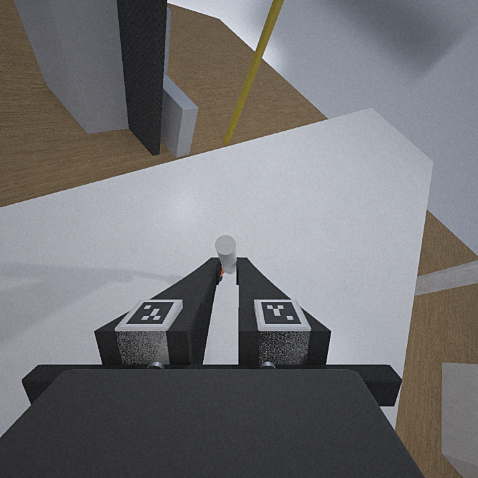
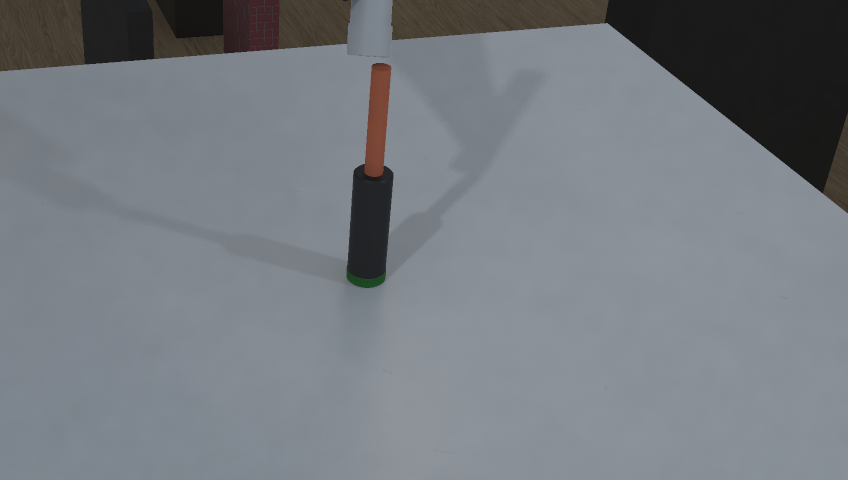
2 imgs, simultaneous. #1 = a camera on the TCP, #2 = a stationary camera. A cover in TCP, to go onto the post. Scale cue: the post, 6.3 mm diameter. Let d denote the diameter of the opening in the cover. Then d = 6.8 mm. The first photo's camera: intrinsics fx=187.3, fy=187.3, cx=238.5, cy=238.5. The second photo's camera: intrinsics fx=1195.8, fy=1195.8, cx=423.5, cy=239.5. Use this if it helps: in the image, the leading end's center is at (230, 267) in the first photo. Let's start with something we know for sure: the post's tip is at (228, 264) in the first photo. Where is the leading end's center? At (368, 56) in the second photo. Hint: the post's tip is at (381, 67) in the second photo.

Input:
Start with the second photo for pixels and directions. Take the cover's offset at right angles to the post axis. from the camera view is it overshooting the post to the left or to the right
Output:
to the left

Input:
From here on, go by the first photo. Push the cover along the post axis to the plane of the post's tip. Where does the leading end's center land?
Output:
(229, 268)

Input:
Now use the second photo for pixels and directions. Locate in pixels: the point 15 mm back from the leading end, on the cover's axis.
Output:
(371, 8)

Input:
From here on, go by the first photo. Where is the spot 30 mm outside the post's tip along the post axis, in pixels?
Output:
(240, 251)

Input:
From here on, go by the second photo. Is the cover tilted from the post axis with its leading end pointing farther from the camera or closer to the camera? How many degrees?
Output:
Closer, 24°

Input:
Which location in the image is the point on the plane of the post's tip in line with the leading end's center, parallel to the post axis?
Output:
(368, 64)

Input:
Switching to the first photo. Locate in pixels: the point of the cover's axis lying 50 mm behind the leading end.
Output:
(227, 252)

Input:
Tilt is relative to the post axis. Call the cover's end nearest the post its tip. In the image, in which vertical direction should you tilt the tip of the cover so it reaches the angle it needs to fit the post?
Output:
Down

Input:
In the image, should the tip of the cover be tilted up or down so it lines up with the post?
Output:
down

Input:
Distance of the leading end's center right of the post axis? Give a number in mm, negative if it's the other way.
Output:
1
